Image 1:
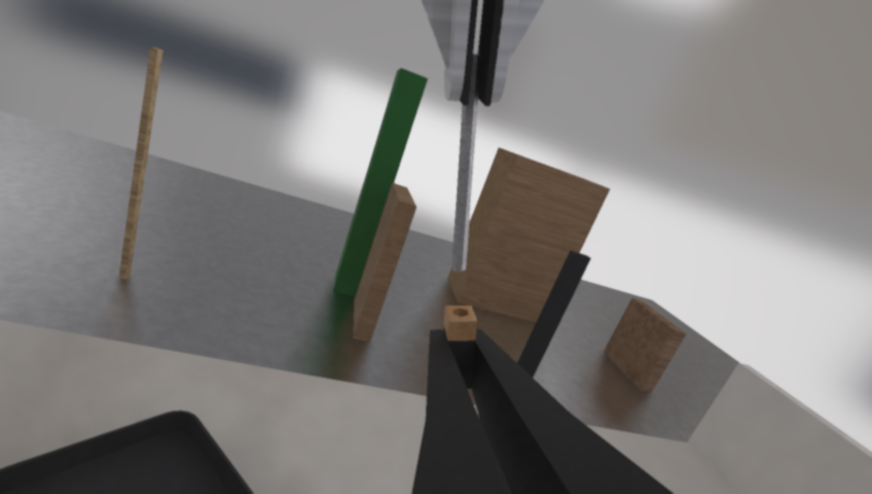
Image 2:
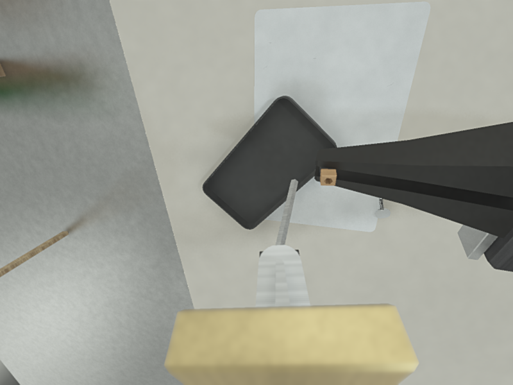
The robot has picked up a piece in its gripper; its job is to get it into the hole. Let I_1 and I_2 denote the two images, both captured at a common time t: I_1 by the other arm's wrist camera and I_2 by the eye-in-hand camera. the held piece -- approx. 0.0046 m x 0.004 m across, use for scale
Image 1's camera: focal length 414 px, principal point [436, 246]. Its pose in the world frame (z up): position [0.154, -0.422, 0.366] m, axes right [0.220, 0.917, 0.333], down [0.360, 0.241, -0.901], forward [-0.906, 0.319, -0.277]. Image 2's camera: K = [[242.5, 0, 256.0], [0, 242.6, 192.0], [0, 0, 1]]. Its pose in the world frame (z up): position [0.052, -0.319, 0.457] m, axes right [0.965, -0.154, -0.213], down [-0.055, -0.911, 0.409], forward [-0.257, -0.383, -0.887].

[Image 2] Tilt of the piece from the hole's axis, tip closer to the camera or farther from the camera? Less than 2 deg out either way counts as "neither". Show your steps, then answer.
Tip at [294, 182]
30 mm back along its center line: [285, 219]
If it were straight, that would be at [291, 220]
The difference has a component of 0.9 px closer to the camera
At about 1.38 px/mm, that's 0.9 / 1.38 = 0.7 mm
Its tail end leans asin(0.7 / 30) = 1° that way, so its tip points farther from the camera
So: neither

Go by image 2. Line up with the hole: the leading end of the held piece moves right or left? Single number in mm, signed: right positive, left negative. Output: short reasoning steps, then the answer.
Tip at [294, 182], hole at [328, 181]
Gap along the axis ≈ 4.3 mm
Pushed straight in, it lands at [294, 177]
Its miss has a component of 33.6 px left
Scale that way ≈ 1.73 px/mm
Offset = 33.6 / 1.73 = 19.4 mm
So: 19.4

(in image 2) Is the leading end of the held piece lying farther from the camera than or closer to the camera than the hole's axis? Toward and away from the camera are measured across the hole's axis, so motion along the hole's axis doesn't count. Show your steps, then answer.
Image 2: tip at [294, 182], hole at [328, 181]
Image 1: tip at [458, 269], hole at [460, 312]
Let g be the gap along the axis, d the offset away from image 2's camera, and s the offset to the right in image 2
s ≈ -19.4 mm
In image 2 it looks -1.5 mm out along the axis: 0.63 g + 0.77 d + 0.08 s = -1.5
In image 1 it looks 13.5 mm out along the axis: 0.87 g - 0.13 d - 0.48 s = 13.5
Solving: g = 4.3 mm, d = -3.4 mm
So: Closer

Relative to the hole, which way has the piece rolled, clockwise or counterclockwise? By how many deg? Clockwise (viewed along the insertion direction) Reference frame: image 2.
18 deg counterclockwise
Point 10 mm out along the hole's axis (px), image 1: [463, 280]
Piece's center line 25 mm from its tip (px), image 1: [463, 191]
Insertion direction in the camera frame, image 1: [-0.05, 0.93, 0.36]
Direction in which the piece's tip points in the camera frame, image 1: [-0.05, 0.96, 0.27]
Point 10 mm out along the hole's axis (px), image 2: [329, 192]
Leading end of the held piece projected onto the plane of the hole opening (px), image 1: [457, 281]

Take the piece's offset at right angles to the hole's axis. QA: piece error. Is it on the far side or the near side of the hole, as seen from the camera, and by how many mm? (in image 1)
Far side, 19.6 mm

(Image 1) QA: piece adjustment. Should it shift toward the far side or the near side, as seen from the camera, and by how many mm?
Near side, 19.6 mm

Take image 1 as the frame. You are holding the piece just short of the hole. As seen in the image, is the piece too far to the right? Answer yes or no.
No

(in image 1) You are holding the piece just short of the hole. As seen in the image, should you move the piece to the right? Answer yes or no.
Yes
